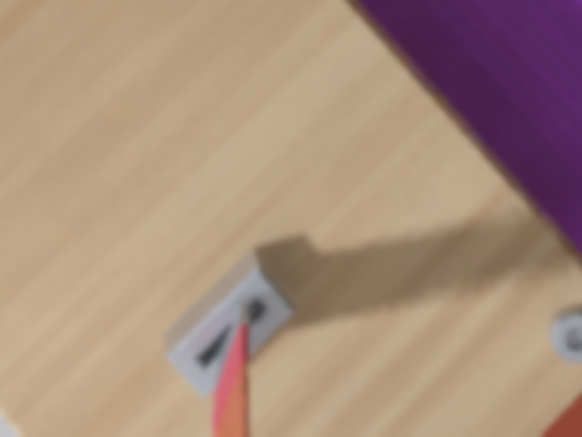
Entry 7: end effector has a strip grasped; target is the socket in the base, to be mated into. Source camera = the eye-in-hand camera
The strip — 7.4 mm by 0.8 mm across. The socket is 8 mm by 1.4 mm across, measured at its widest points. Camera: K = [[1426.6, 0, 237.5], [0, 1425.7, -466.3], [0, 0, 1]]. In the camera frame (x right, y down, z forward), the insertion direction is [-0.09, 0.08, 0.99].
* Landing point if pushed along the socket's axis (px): [230, 335]
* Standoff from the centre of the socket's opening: 0.5 mm
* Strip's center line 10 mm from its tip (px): [231, 397]
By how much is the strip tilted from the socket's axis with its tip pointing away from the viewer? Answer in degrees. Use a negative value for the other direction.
-3
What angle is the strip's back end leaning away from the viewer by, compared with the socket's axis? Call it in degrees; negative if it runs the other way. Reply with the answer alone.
3
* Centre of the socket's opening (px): [232, 334]
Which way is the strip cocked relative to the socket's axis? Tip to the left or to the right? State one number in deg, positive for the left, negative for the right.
-5
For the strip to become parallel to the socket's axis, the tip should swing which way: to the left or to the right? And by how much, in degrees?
5° left
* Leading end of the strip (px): [231, 337]
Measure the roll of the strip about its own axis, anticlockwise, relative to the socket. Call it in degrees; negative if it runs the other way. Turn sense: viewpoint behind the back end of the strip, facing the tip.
28
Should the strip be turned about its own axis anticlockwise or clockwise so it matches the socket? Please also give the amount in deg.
28° clockwise
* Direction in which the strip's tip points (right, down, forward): [-0.01, 0.02, 1.00]
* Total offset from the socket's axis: 0.1 mm
